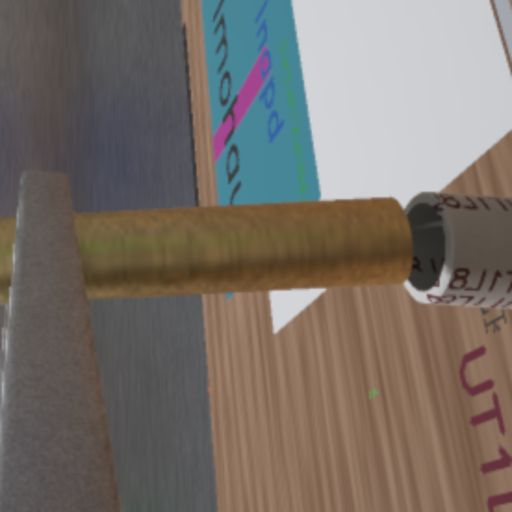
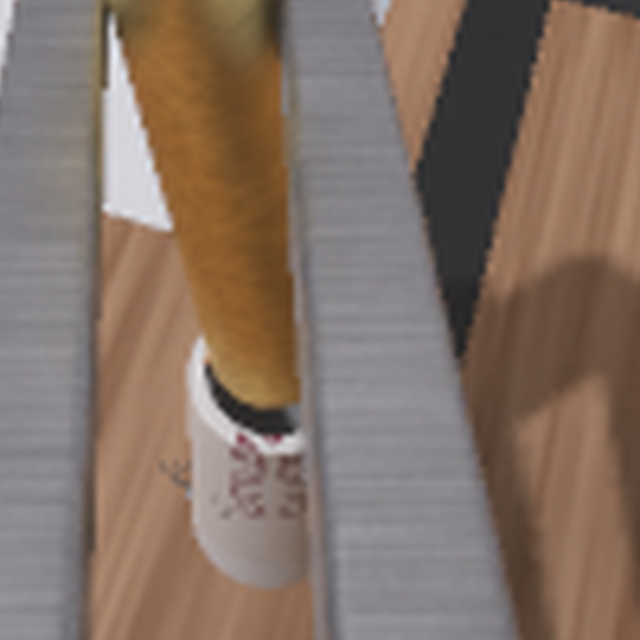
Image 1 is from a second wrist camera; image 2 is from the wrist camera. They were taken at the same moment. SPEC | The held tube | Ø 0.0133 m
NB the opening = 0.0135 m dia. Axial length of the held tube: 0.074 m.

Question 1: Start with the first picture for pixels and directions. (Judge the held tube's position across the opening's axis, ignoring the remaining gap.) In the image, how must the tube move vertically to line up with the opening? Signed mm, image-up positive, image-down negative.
-1 mm
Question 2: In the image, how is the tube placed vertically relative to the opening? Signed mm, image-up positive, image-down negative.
+1 mm
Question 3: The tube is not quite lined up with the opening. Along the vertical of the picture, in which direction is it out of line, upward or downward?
Upward
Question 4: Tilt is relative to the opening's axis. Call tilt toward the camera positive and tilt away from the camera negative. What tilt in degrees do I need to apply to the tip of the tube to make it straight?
-4.7°
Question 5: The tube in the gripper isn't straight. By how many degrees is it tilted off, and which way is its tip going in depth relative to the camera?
4.7°, tip toward the camera
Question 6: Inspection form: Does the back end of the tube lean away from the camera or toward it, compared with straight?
The back end leans 4.7° away from the camera.
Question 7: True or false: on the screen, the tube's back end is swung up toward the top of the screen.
False
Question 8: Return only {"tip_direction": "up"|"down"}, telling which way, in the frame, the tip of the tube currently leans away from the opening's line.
{"tip_direction": "up"}
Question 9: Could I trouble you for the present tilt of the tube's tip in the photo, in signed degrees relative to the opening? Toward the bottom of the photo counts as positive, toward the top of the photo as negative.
-6.6°
